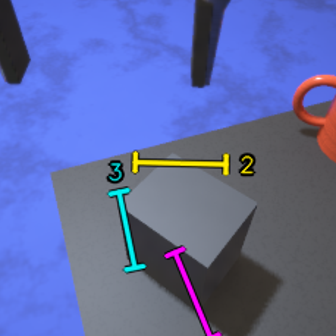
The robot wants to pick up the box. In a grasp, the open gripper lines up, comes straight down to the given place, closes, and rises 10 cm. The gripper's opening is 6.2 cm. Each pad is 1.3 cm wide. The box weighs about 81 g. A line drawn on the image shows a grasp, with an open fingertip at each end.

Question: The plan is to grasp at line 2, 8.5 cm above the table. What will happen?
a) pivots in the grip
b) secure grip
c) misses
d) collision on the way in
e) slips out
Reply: c
